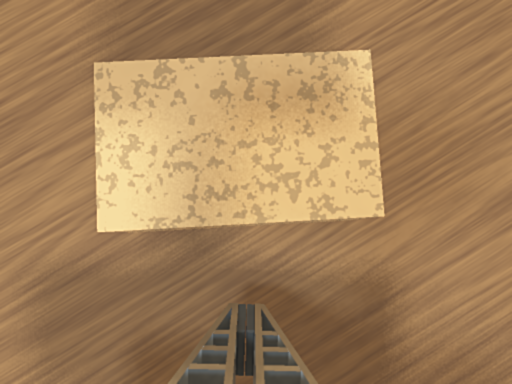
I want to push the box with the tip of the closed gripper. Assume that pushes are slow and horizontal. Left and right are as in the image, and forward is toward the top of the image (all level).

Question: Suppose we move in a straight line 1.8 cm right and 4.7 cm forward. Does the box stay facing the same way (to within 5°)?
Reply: No.
